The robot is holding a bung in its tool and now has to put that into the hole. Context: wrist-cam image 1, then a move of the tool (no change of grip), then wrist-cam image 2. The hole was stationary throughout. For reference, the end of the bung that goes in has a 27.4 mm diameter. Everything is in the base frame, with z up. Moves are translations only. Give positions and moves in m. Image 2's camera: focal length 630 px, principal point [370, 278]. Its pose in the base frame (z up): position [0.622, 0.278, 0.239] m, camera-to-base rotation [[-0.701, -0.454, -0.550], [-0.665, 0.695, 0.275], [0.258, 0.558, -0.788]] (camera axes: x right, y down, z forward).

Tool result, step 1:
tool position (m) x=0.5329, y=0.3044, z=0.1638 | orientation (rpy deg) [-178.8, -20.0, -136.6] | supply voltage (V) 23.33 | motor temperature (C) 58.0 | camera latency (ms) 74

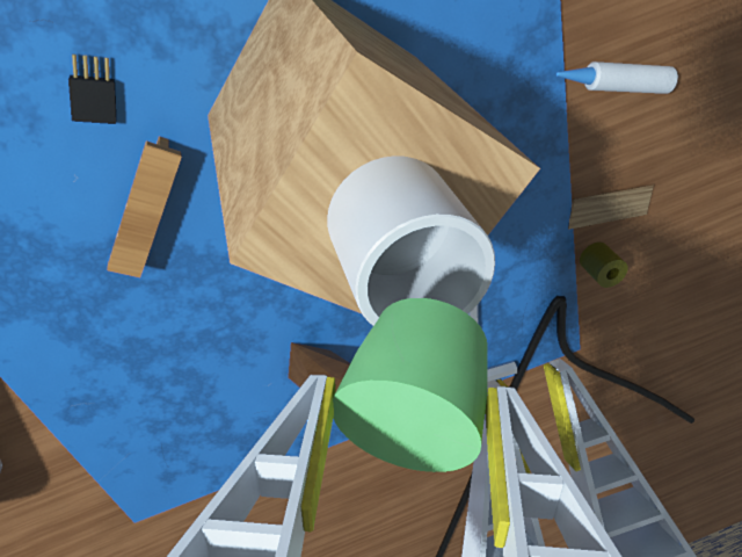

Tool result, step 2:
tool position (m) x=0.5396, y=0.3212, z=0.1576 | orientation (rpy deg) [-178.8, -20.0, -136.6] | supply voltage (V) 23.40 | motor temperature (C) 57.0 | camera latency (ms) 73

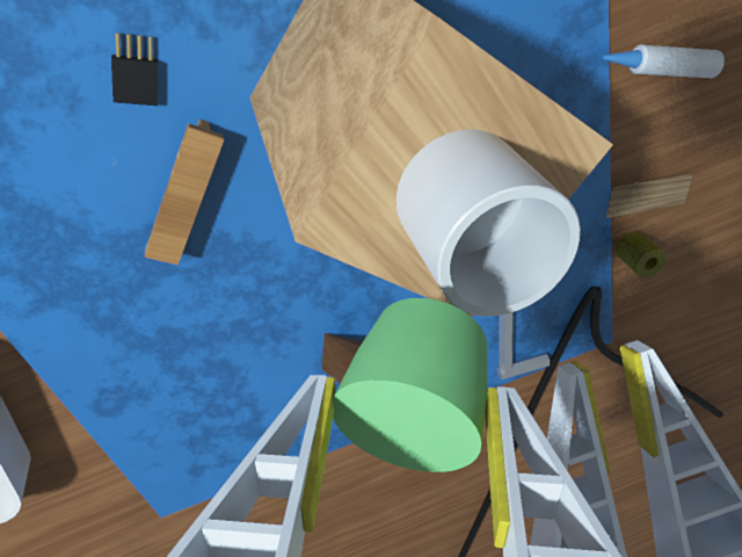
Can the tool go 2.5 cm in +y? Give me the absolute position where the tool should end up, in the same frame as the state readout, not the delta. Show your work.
Now at x=0.5396, y=0.3212, z=0.1576
Move by x=0.0000, y=0.0250, z=0.0000
x: 0.5396 + 0.0000 = 0.5396
y: 0.3212 + 0.0250 = 0.3462
z: 0.1576 + 0.0000 = 0.1576
Answer: x=0.5396, y=0.3462, z=0.1576

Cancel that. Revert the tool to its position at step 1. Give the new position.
x=0.5329, y=0.3044, z=0.1638
